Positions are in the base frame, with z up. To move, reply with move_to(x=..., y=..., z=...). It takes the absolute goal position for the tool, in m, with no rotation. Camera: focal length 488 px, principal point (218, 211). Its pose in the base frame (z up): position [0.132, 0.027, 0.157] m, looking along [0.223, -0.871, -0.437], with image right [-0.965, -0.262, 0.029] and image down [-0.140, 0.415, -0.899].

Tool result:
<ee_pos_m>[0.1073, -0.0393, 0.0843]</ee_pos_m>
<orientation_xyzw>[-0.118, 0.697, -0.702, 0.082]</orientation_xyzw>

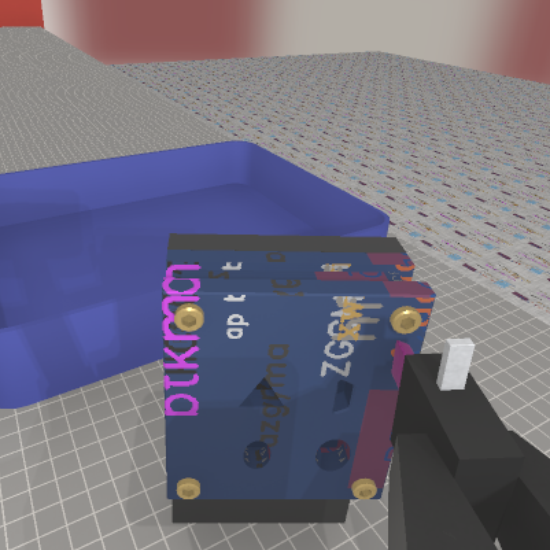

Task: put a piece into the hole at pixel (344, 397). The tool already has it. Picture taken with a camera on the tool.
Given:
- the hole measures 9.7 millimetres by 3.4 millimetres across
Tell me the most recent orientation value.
[-0.118, 0.697, -0.702, 0.082]
